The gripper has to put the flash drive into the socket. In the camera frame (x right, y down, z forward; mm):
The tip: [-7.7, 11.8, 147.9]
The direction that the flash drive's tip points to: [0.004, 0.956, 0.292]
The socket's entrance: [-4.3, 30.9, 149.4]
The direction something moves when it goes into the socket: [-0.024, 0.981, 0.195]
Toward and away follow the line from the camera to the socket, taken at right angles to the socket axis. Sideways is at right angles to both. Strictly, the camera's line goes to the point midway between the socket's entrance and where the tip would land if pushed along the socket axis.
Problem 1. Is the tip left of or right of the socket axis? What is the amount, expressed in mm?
3.8 mm left
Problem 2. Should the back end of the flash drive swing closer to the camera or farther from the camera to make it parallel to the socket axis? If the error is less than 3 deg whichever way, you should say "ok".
Farther
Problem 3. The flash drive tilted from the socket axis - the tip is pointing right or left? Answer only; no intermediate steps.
Right
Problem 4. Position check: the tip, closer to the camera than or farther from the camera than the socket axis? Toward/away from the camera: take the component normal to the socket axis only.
Farther
